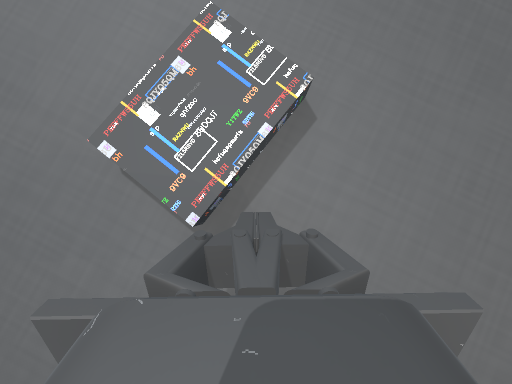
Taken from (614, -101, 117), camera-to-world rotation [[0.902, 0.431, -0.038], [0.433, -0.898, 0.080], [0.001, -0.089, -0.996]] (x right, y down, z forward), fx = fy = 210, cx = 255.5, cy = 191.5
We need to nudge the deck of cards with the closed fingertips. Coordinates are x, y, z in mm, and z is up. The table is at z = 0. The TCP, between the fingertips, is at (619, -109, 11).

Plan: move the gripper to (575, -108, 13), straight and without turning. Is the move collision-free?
No
